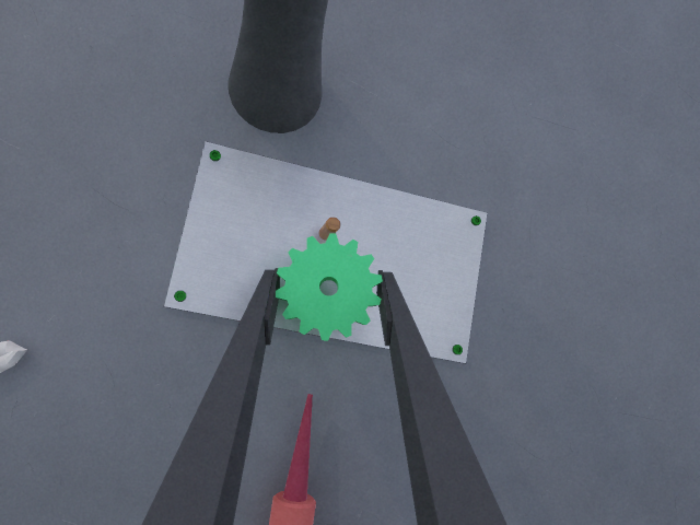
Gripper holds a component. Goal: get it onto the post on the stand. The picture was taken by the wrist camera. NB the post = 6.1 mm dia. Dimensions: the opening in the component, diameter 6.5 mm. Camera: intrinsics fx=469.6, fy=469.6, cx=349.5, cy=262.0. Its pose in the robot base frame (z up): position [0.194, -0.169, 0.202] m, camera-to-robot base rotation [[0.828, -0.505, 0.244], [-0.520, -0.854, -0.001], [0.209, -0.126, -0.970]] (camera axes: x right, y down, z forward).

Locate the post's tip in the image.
(333, 224)
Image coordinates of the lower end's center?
(328, 289)
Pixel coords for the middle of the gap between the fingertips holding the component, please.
(328, 280)
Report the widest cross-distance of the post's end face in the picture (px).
12 px
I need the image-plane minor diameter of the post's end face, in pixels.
11 px
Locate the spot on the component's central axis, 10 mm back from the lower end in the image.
(328, 287)
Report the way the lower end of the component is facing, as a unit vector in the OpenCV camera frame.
[-0.05, 0.13, 0.99]
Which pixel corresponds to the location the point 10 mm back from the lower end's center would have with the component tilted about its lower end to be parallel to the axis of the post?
(333, 287)
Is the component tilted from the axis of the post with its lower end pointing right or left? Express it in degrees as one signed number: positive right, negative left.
9
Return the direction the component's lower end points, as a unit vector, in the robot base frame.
[0.13, -0.08, -0.99]
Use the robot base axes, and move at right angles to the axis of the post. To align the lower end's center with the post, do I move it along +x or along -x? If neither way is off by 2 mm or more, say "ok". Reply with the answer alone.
+x
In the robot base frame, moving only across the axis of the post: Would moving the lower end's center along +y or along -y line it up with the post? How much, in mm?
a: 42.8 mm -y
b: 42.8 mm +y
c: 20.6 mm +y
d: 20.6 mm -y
c
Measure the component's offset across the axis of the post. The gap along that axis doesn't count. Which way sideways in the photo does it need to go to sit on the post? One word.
right
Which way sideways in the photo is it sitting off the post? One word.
left
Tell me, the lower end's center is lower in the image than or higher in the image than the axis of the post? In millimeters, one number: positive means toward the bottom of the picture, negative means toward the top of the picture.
26.4
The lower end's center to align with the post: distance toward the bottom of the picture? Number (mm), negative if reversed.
-26.4
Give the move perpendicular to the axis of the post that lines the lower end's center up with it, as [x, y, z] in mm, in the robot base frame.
[16.9, 20.6, 0.0]
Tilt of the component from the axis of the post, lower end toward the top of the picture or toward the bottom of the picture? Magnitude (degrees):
0°
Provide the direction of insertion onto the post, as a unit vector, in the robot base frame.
[0.00, 0.00, -1.00]
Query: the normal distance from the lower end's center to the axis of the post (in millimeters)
26.6 mm
